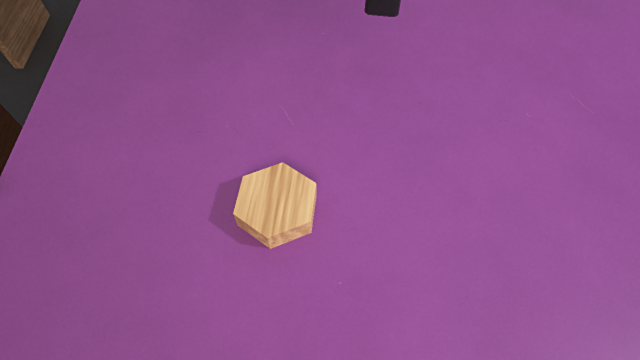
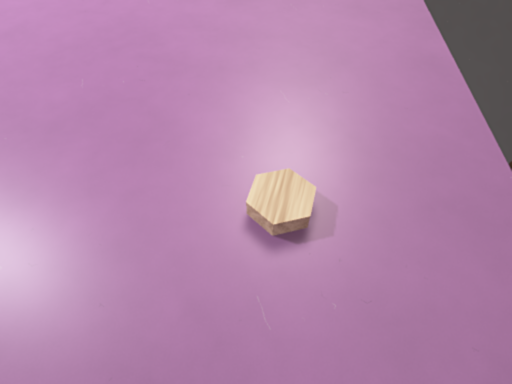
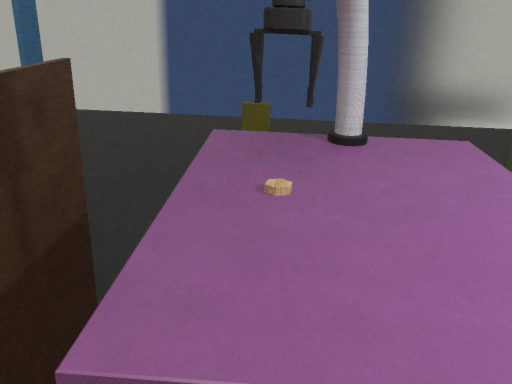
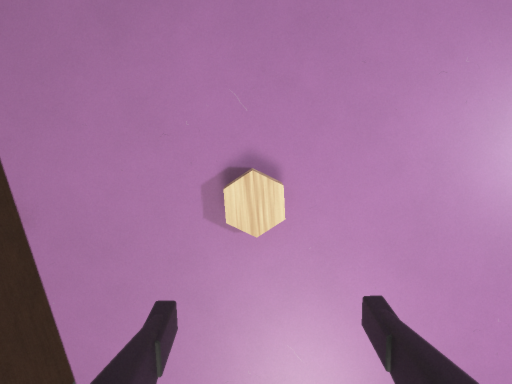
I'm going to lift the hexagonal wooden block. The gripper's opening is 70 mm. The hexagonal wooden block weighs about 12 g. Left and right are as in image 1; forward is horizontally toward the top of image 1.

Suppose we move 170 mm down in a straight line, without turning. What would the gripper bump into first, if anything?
The table
